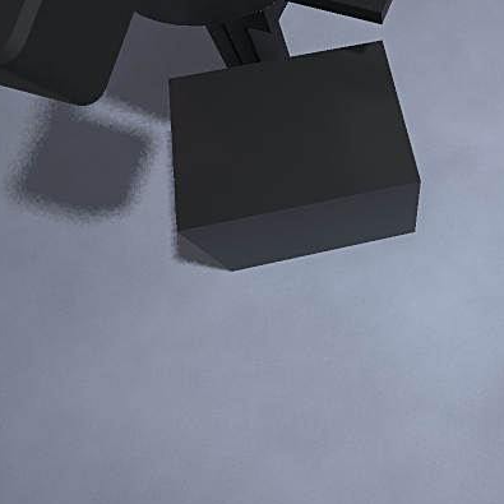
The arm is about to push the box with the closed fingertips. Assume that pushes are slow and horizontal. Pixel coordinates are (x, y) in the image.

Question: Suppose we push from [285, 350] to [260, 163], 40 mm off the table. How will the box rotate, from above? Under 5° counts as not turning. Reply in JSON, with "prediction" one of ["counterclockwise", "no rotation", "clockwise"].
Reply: {"prediction": "clockwise"}

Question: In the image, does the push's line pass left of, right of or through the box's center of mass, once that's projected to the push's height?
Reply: Left of it

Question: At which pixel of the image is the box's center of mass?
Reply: [302, 162]

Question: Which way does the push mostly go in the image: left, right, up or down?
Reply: up
